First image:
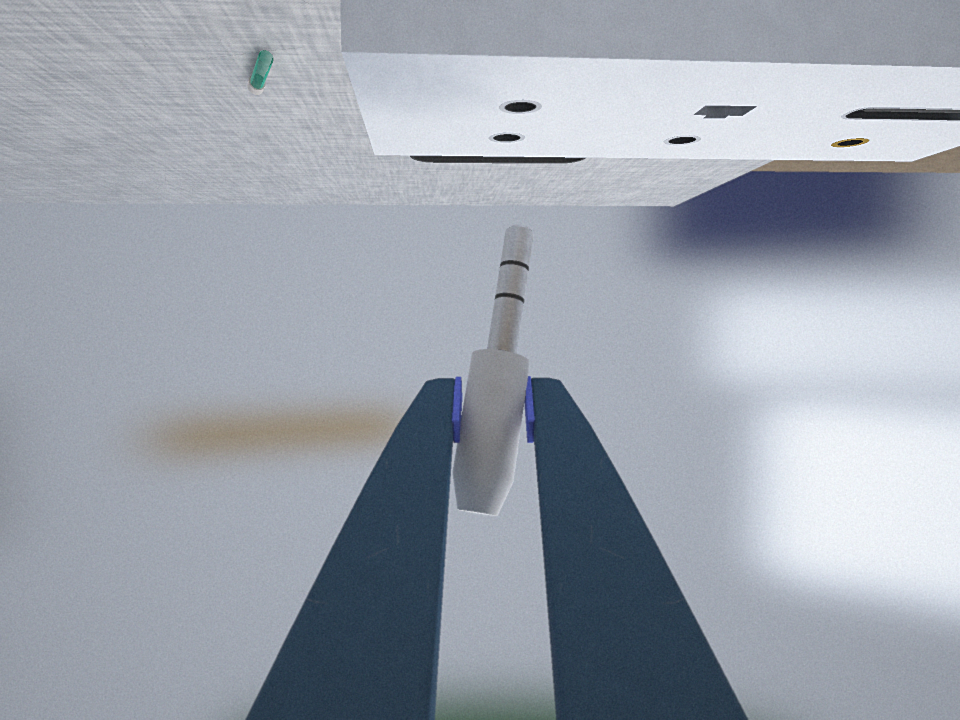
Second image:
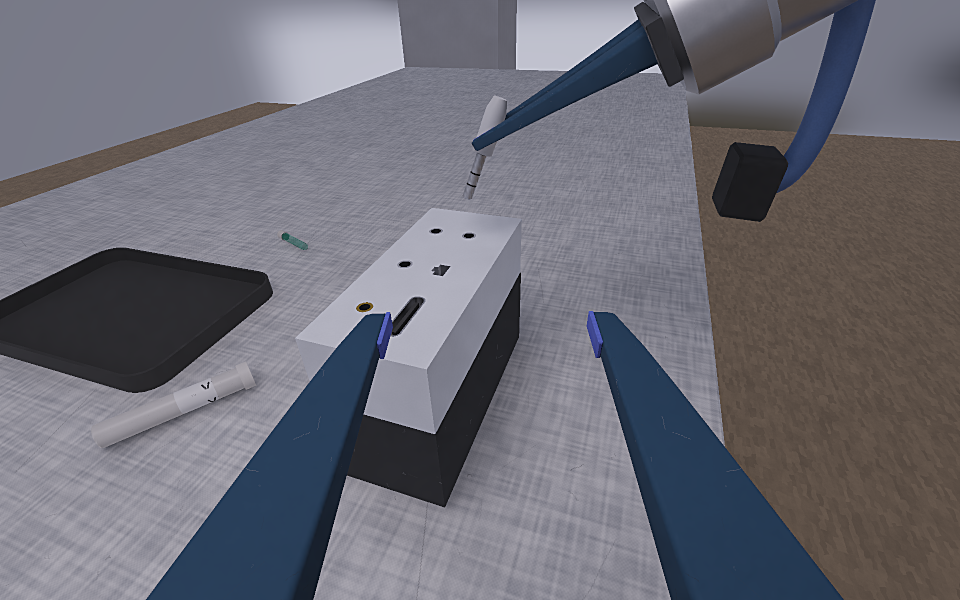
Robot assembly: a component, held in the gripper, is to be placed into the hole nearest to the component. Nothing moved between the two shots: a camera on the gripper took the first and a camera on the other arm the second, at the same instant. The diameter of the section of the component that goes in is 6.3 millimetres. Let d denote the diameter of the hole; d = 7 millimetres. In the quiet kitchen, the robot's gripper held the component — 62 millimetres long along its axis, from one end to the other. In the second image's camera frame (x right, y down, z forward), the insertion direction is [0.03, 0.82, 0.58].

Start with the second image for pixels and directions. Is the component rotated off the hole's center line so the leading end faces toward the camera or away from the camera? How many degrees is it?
4° toward
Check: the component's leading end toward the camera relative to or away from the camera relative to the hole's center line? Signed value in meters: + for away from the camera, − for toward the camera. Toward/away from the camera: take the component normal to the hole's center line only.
0.0002
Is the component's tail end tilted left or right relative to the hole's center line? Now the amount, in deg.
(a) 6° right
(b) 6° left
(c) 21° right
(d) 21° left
c
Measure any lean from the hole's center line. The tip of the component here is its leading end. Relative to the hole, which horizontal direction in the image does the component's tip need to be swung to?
Right
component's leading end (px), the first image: (520, 229)
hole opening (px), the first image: (520, 107)
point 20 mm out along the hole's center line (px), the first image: (520, 199)
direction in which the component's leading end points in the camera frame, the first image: [0.15, -0.95, 0.26]
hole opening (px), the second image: (468, 235)
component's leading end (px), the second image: (466, 198)
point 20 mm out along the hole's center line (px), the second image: (467, 207)
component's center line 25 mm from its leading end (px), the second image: (479, 160)
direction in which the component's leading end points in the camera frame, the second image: [-0.32, 0.81, 0.48]
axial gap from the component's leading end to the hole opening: 0.0264 m
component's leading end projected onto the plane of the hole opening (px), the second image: (468, 235)
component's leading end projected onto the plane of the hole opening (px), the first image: (519, 107)
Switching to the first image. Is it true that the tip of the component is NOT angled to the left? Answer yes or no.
yes
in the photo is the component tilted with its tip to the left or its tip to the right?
right
